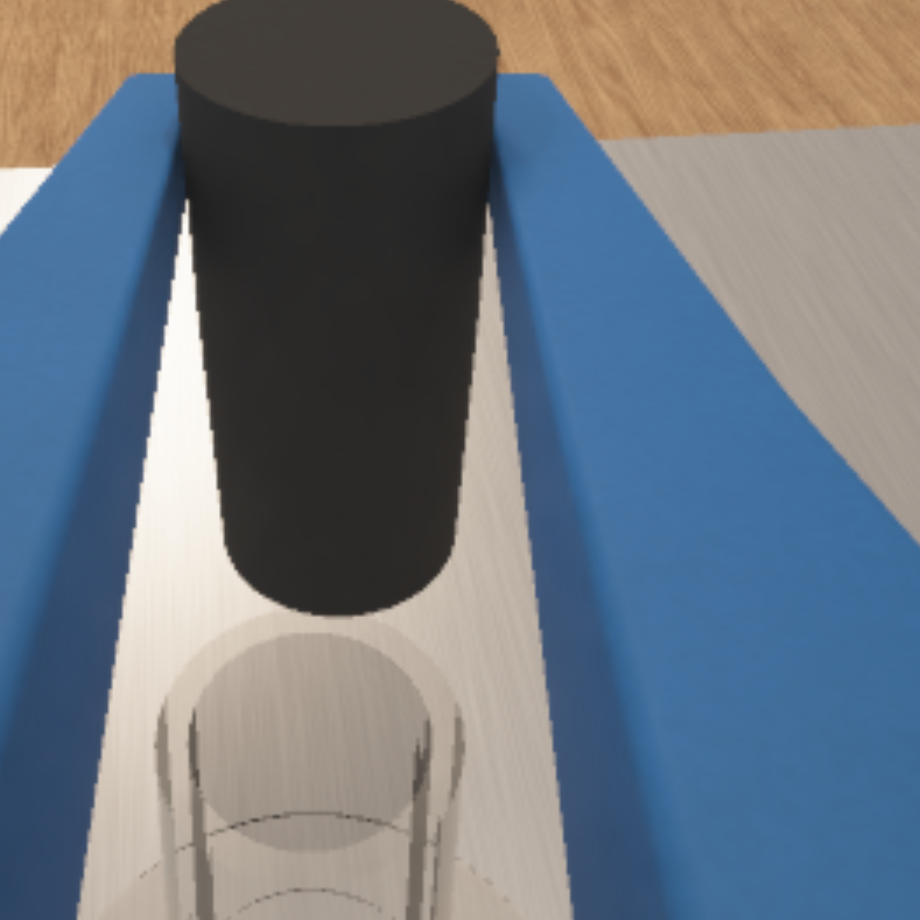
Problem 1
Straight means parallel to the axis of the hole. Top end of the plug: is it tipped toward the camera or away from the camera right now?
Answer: away

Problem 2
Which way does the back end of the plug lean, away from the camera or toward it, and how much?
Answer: Away from the camera, 2 degrees.

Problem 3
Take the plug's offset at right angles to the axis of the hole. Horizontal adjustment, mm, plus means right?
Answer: -2.3 mm

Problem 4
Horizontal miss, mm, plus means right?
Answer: 2.3 mm
